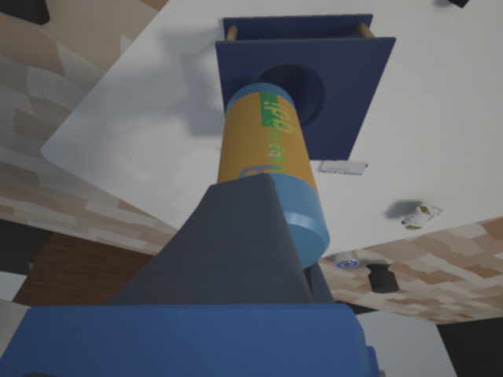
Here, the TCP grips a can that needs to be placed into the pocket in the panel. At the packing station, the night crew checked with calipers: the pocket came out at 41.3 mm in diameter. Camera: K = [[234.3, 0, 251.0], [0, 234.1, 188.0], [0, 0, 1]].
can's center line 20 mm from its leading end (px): (261, 136)

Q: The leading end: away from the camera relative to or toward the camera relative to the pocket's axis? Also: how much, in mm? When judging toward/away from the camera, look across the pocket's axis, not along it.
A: 1 mm away

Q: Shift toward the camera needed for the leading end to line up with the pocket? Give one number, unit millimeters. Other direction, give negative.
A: 1
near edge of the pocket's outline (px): (283, 66)
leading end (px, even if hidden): (260, 115)
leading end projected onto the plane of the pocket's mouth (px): (260, 107)

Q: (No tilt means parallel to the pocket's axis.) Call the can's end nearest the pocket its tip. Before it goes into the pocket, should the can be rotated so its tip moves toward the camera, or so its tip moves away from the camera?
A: It should be rotated so its tip moves toward the camera.

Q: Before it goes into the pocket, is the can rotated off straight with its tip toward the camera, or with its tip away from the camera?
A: It's rotated with its tip away from the camera.
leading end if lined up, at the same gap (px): (284, 112)
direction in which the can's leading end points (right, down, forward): [-0.01, -0.73, 0.68]
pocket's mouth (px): (283, 103)
